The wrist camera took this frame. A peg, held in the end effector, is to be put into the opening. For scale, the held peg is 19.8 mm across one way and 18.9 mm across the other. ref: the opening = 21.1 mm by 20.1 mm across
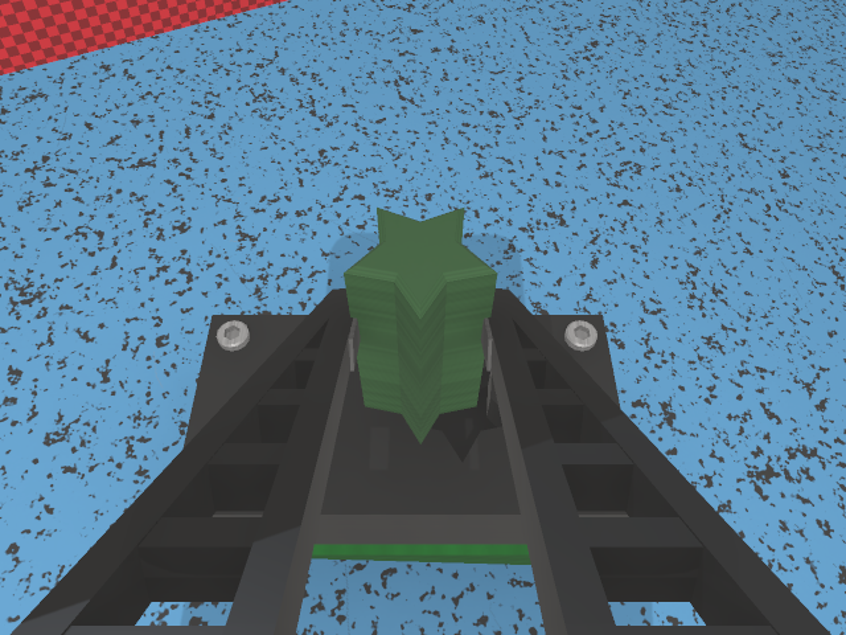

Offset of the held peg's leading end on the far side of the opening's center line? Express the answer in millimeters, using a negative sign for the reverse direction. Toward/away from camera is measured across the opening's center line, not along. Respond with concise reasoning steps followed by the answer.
Leading end at (420, 392), opening at (460, 406)
Gap along the axis ≈ 6.3 mm
Pushed straight in, it lands at (420, 407)
Its miss has a component of 3.8 px toward the camera
Scale that way ≈ 4.81 px/mm
Offset = 3.8 / 4.81 = 0.8 mm
=> -0.8
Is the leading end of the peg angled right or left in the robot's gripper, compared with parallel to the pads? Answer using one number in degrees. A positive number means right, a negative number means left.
0
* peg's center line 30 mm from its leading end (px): (420, 294)
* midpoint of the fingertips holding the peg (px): (420, 302)
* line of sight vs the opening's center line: 26°
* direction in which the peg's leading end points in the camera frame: [0.00, 0.57, 0.82]
